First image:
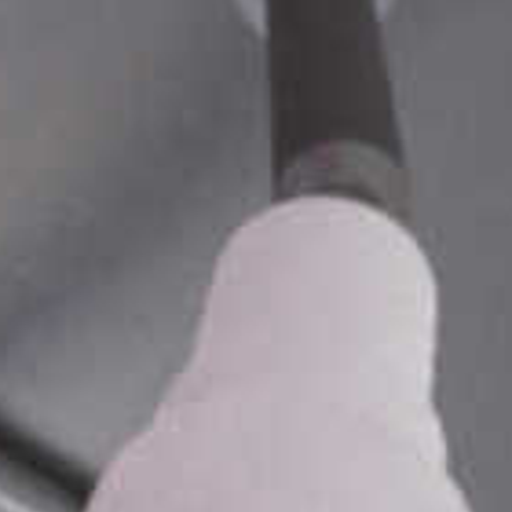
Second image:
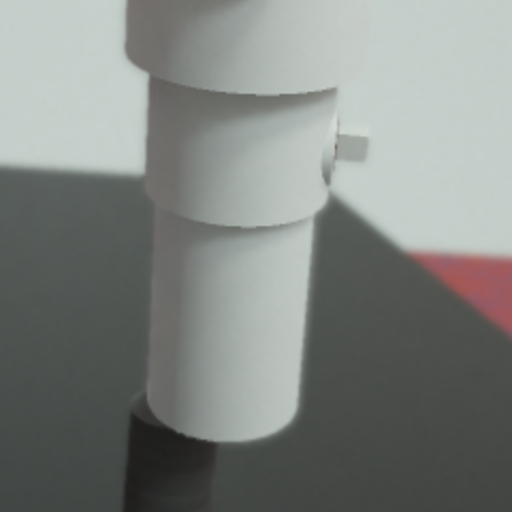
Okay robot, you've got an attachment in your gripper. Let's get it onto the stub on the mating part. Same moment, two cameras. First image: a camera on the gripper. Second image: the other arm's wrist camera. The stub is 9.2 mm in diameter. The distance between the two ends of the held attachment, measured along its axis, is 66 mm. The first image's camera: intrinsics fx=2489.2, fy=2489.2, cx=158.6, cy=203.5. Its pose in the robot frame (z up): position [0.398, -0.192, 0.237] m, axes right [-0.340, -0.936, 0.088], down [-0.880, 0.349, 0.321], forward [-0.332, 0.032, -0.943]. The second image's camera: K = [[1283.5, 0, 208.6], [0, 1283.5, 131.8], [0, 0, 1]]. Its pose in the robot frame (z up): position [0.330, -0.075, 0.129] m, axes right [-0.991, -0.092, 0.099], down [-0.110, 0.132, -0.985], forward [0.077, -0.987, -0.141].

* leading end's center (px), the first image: (323, 299)
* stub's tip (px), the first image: (343, 217)
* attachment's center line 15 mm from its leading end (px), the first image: (306, 400)
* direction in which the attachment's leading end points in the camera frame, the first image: [0.13, -0.37, 0.92]
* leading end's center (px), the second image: (222, 401)
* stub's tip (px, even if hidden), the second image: (177, 389)
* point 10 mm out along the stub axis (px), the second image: (185, 296)
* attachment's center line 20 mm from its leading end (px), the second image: (234, 213)
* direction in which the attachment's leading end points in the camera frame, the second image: [-0.05, 0.93, 0.35]
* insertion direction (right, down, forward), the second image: [-0.09, 0.96, 0.26]
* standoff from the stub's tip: 0.9 mm
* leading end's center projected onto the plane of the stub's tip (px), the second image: (221, 409)
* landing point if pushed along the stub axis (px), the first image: (322, 294)

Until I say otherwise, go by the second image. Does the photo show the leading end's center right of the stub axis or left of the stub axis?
right

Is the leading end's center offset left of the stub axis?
no

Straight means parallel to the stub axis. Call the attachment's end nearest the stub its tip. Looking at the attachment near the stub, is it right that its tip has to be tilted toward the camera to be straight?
Yes

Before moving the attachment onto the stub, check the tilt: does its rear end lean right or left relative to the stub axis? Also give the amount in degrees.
2 deg left

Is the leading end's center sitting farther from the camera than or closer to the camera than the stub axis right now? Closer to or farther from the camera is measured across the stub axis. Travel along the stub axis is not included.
closer
